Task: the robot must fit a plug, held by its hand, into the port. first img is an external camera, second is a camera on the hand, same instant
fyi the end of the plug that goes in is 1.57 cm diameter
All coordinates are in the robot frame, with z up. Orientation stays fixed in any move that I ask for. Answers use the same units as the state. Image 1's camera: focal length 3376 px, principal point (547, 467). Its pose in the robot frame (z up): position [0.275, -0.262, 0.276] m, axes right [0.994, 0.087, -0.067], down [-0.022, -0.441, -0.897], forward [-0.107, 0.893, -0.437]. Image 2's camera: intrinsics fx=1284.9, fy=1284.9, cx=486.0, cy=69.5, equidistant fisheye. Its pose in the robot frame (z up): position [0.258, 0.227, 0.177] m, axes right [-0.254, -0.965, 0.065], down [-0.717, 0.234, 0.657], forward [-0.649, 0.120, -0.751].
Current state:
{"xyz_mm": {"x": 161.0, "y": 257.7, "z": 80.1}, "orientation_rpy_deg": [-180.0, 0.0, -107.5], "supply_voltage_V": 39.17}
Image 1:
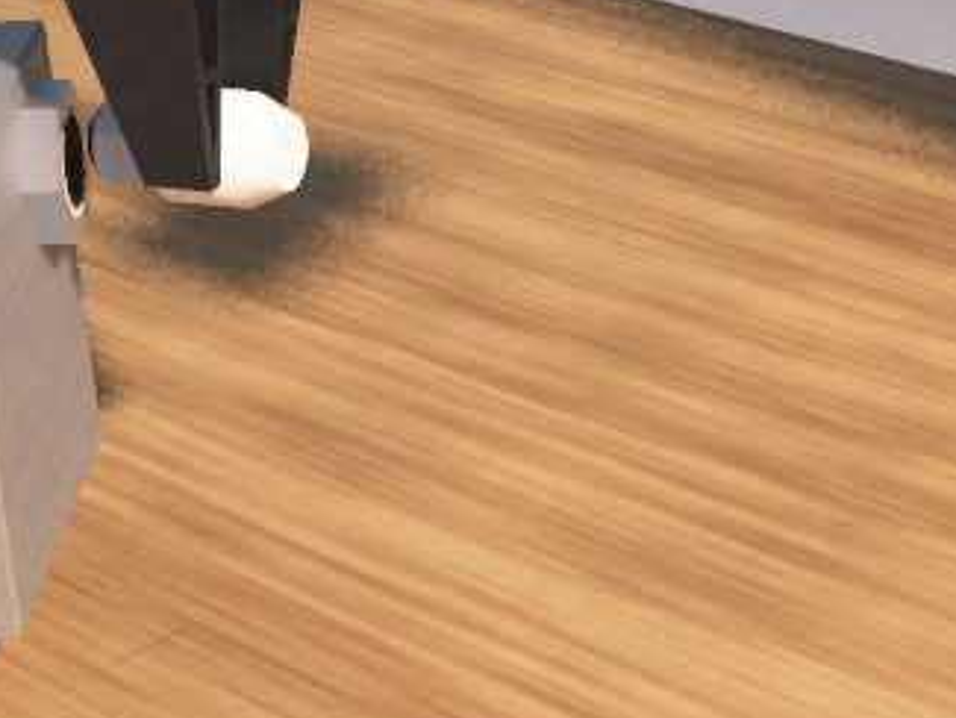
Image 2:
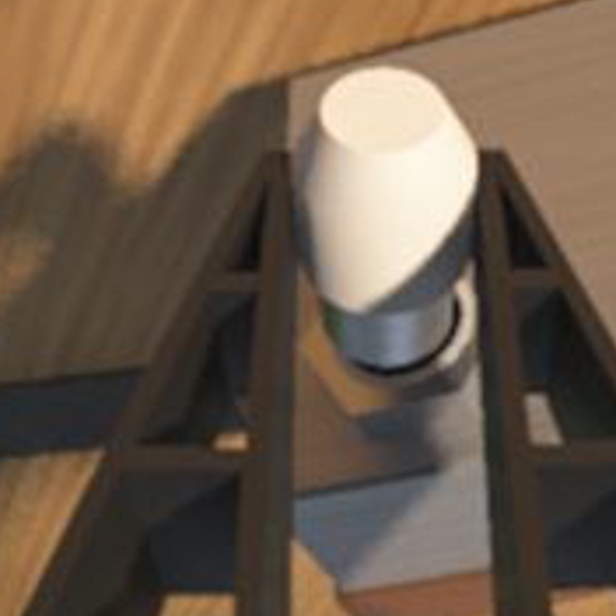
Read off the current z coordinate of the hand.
80.1 mm
